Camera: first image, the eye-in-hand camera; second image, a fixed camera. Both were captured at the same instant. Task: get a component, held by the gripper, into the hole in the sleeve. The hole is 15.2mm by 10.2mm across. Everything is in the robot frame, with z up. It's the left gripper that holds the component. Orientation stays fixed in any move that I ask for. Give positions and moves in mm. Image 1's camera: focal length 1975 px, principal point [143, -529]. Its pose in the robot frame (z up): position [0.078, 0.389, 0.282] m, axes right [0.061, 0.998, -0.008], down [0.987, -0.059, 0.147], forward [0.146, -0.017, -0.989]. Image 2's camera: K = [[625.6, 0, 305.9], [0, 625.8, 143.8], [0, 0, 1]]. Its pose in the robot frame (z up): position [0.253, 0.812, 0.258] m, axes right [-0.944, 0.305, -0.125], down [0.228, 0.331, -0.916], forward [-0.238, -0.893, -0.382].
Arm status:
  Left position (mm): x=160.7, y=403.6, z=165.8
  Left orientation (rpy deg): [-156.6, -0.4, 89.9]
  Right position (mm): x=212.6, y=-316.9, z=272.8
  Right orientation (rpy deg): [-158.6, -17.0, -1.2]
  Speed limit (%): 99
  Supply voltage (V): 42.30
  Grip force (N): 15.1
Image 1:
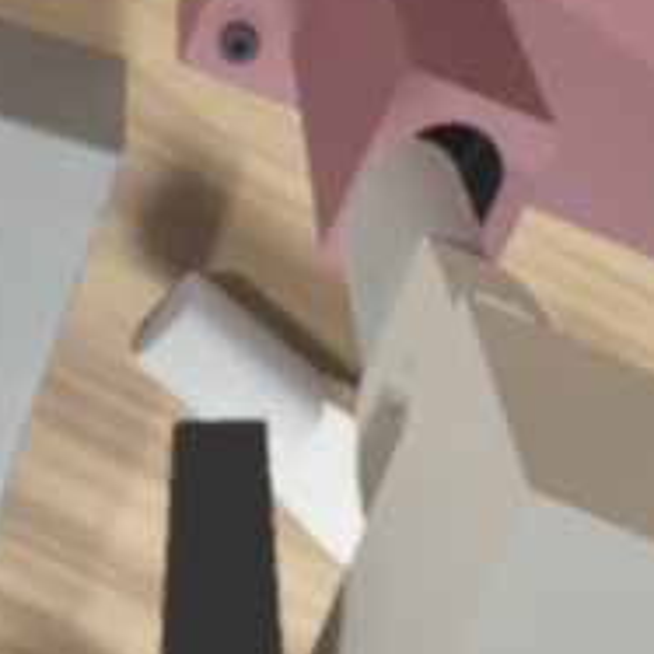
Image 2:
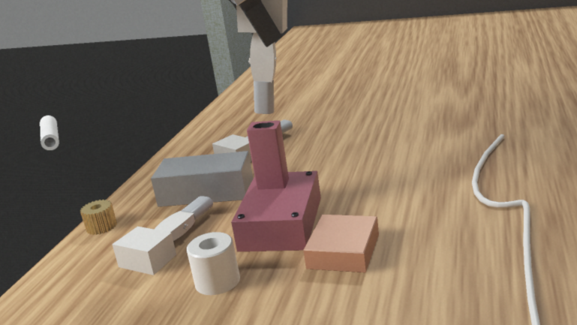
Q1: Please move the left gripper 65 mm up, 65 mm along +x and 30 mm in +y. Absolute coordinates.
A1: x=225.7, y=433.6, z=230.8

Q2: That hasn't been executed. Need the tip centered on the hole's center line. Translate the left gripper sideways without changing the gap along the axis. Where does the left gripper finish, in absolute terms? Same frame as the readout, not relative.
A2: x=163.7, y=408.2, z=165.8

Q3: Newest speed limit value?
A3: 99%
